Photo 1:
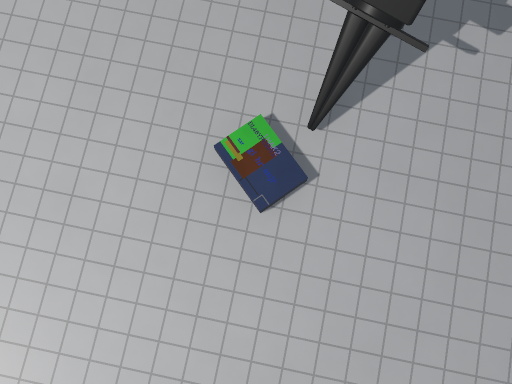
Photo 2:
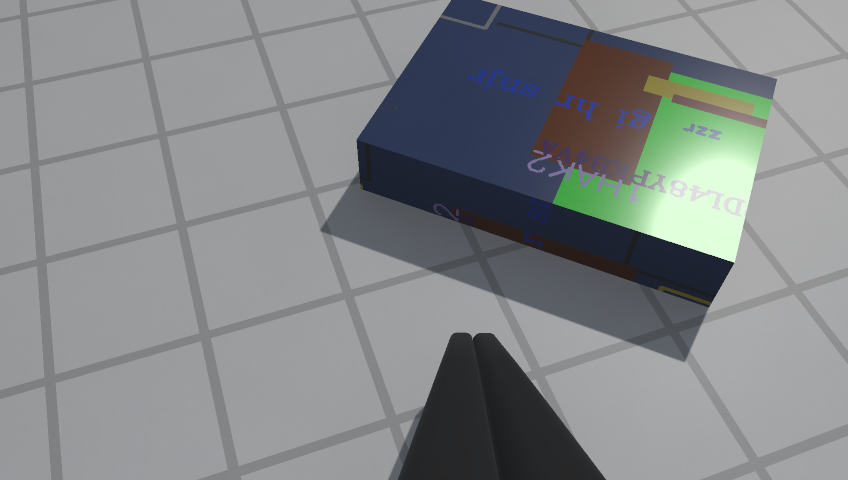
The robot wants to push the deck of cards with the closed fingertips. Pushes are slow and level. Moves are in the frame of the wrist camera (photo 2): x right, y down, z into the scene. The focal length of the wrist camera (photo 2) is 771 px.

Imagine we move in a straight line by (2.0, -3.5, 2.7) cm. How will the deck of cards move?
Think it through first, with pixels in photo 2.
The push goes from (472, 349) to (551, 181).
In photo 2, it goes mostly up.
The center of mass is at (569, 133).
The push's line passes through the center of mass.
Pushing up, through the center of mass, slides it with almost no turn.
Answer: It slides along with almost no turn.
